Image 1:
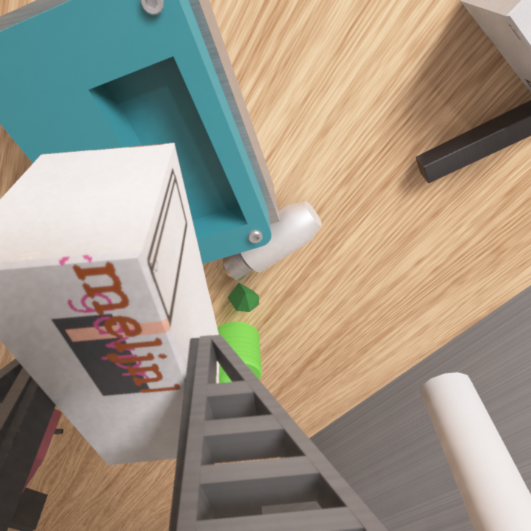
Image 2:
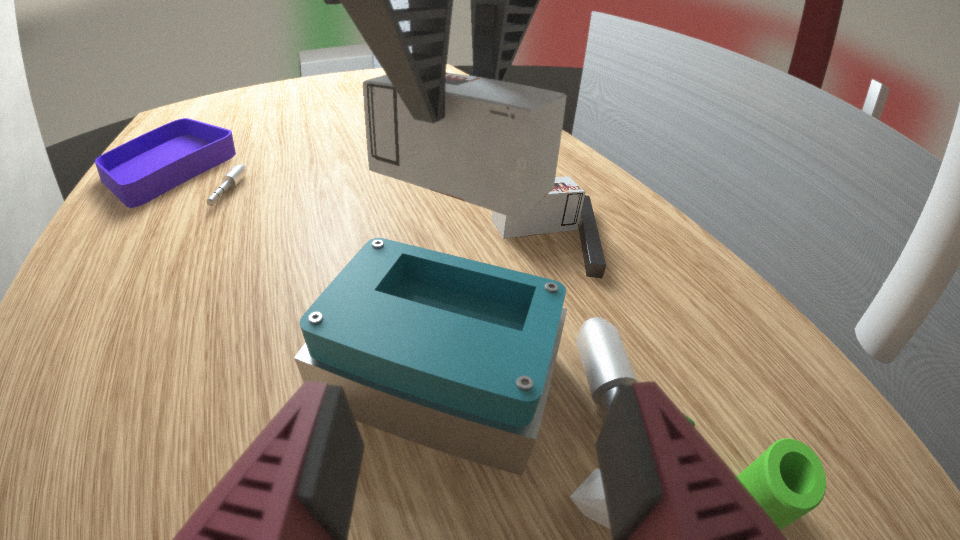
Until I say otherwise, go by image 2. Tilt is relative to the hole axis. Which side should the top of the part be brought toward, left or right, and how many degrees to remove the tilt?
Right, 2°

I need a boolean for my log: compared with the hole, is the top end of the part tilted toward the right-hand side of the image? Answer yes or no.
no

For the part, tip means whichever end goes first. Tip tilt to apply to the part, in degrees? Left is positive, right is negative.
+2°

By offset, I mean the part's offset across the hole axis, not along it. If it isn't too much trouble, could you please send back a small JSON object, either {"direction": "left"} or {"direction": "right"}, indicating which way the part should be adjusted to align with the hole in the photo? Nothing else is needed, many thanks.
{"direction": "right"}

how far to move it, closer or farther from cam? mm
farther, 1 mm

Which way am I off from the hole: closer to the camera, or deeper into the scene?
Closer to the camera.

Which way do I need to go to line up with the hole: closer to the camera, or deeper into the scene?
Deeper into the scene.

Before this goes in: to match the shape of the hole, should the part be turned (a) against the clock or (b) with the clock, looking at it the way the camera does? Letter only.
a

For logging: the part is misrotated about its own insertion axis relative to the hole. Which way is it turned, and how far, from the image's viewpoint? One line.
clockwise 14 degrees

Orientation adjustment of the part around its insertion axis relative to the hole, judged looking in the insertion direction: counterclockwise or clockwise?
counterclockwise
